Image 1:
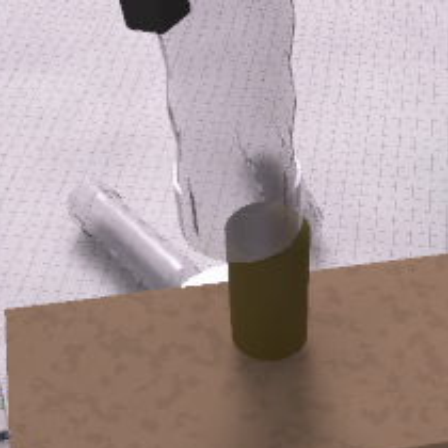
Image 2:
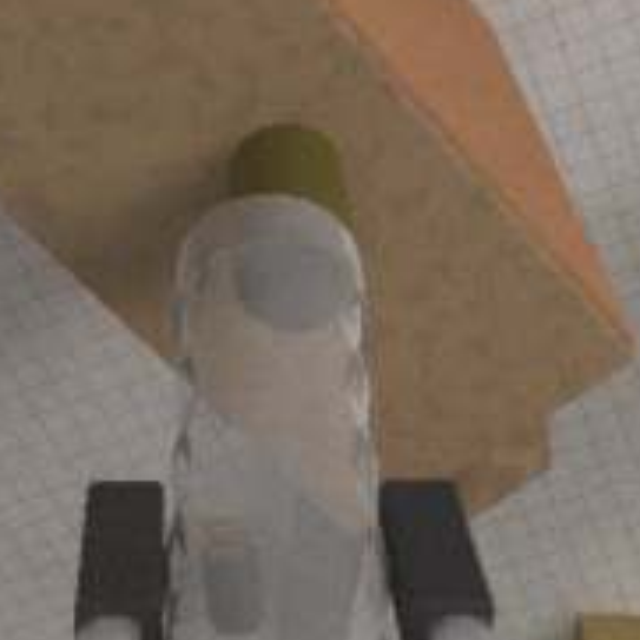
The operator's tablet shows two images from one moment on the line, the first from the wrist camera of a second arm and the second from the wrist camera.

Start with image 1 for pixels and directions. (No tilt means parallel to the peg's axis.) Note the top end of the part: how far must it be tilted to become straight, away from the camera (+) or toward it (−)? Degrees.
2.0°
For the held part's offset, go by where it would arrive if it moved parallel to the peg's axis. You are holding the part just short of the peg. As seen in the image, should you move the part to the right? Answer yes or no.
Yes
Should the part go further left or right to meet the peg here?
right
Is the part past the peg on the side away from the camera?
No
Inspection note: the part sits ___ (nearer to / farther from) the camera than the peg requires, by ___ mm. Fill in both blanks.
Nearer to, 2 mm
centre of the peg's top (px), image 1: x=267, y=223
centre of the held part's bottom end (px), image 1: x=240, y=221
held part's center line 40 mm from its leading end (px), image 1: x=224, y=14
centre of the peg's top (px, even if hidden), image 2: x=299, y=286
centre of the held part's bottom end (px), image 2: x=268, y=271
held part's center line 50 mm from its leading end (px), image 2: x=275, y=550
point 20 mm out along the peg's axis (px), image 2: x=311, y=380
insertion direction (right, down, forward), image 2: [-0.01, -0.45, 0.89]
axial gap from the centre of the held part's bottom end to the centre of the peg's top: 2 mm
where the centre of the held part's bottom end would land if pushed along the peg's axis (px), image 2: x=268, y=263
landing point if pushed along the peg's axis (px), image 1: x=241, y=229
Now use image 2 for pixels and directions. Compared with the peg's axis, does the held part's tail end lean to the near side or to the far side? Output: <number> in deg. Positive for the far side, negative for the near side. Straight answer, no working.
-0.3
